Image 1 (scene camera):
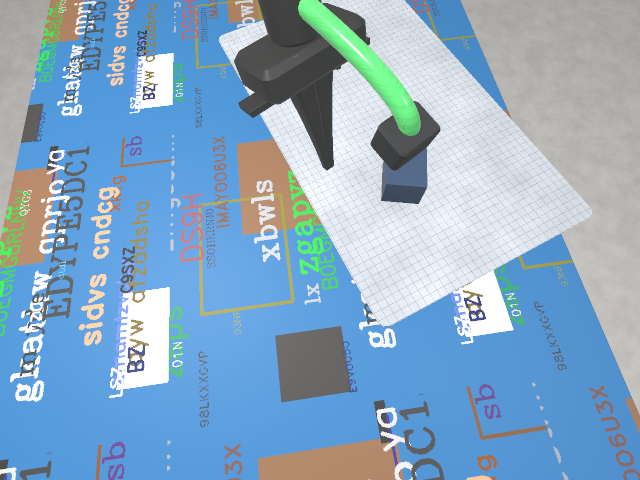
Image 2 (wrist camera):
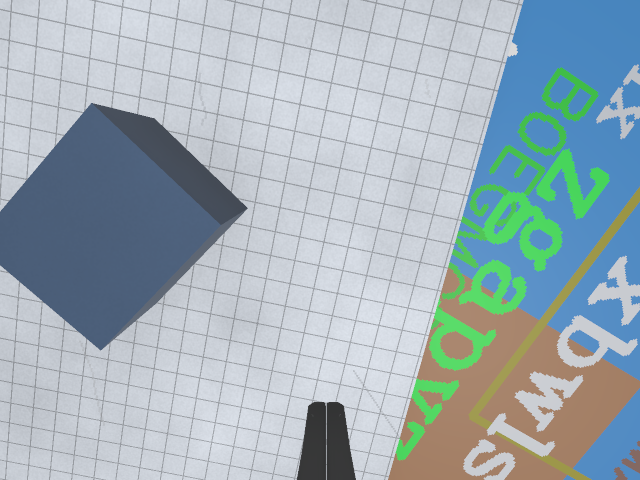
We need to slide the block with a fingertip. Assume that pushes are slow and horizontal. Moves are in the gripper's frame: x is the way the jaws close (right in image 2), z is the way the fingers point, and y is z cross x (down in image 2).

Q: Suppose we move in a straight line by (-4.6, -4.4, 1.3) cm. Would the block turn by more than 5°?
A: No

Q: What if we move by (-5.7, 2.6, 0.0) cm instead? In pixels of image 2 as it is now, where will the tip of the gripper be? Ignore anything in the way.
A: (150, 463)

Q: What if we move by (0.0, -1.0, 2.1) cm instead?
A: (325, 335)
